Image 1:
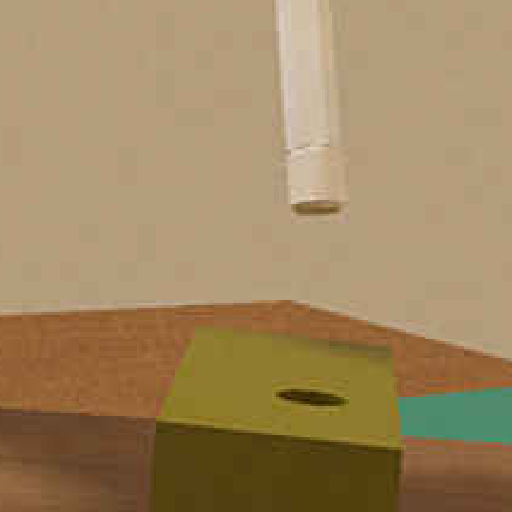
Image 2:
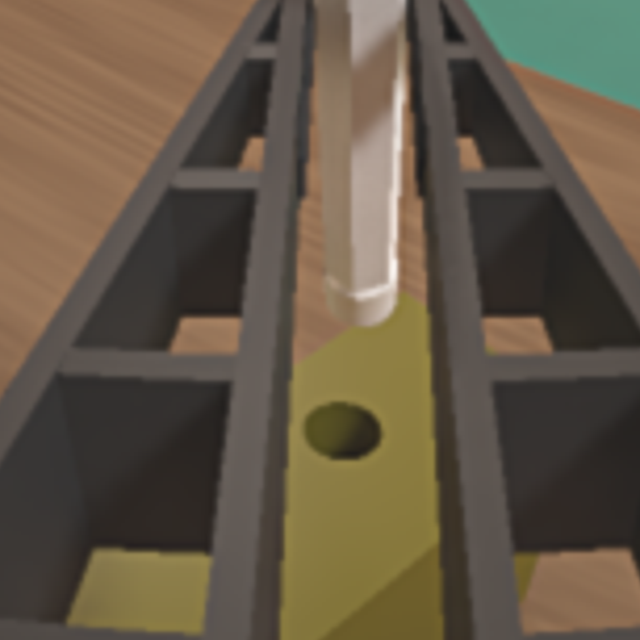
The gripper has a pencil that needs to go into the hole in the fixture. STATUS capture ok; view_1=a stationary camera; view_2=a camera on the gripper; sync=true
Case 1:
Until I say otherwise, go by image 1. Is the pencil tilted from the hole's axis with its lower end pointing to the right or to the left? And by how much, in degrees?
right, 9.5°

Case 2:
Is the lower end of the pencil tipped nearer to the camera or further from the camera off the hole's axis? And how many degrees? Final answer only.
nearer, 18.3°

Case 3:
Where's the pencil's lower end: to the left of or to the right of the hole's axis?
left

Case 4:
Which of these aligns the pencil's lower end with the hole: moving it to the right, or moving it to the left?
right

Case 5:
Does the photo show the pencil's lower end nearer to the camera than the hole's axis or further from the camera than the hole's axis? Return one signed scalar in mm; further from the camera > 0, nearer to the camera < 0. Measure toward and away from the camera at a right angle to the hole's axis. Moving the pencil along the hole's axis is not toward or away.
+2

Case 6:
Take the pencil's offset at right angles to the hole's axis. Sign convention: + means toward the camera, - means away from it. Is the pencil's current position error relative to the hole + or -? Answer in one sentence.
The error is -.

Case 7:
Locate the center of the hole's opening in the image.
(311, 398)

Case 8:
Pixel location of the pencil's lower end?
(318, 211)

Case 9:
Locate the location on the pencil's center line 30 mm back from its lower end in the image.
(306, 50)

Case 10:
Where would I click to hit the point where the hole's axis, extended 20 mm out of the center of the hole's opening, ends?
(322, 285)

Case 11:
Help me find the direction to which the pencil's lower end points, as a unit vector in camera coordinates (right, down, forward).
[0.05, 0.94, -0.33]

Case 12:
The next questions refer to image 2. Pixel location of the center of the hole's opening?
(342, 430)

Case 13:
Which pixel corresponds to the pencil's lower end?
(360, 298)

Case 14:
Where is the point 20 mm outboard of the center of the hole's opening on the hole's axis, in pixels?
(354, 345)

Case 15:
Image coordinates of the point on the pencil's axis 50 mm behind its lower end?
(360, 97)

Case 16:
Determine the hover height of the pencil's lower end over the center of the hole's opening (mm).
33 mm

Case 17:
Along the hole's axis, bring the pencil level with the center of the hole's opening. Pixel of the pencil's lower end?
(340, 445)

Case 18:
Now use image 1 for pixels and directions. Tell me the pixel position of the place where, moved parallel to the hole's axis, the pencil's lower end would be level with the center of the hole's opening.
(301, 394)

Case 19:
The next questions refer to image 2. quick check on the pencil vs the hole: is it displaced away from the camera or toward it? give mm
toward the camera, 3 mm

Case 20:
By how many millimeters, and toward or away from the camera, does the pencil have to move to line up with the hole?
3 mm away from the camera.
